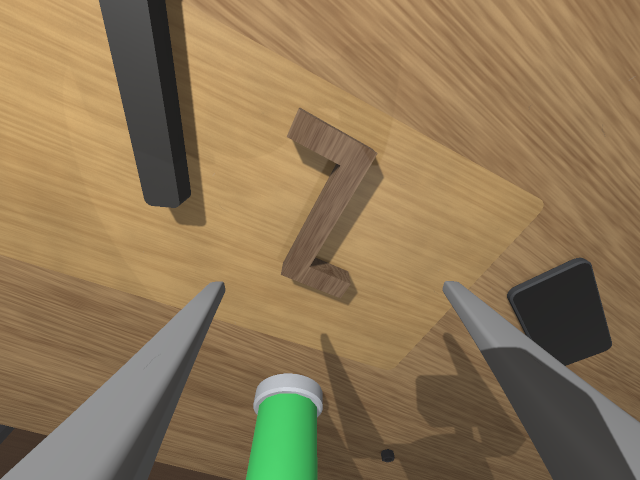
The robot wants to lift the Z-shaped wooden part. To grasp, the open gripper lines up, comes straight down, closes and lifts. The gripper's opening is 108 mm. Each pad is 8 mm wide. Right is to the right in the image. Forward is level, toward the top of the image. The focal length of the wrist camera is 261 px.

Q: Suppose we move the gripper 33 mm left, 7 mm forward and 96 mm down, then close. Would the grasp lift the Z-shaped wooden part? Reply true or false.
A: true

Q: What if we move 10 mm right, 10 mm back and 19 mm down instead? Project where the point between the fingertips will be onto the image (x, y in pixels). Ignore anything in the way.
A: (349, 278)

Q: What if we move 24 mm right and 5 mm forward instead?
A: (384, 276)
